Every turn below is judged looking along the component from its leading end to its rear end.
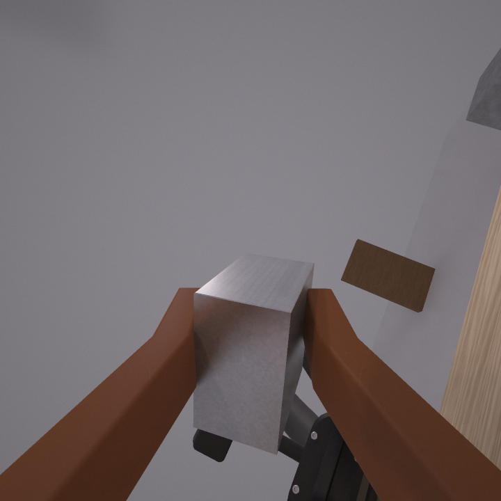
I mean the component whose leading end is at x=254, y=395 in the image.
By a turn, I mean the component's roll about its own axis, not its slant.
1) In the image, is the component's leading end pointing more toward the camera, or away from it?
away
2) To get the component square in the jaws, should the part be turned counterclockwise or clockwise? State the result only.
clockwise
